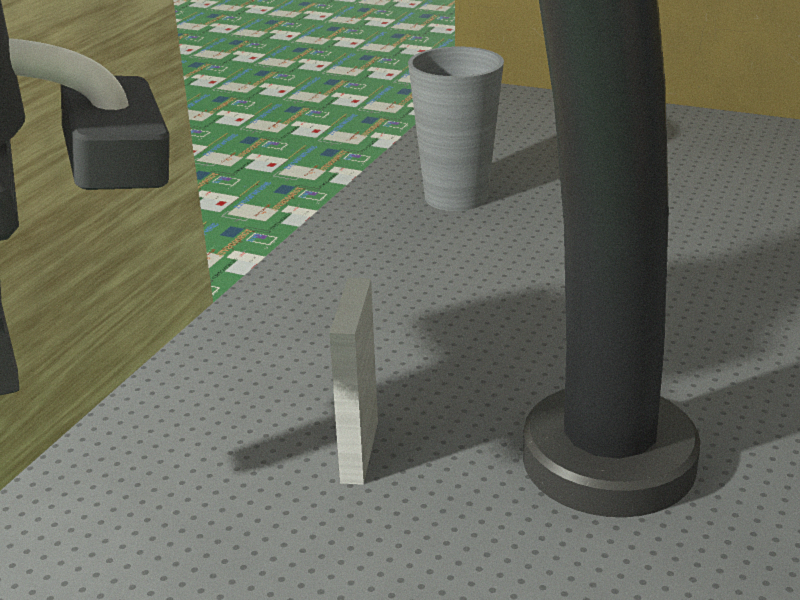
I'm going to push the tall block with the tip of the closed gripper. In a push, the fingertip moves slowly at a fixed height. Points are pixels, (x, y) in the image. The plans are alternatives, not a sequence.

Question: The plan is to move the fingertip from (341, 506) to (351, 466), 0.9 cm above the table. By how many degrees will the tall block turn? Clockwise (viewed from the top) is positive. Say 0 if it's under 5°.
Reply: 0

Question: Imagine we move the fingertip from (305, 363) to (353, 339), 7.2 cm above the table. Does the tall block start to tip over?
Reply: Yes.

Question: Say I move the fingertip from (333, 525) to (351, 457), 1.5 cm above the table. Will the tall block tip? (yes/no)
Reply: no
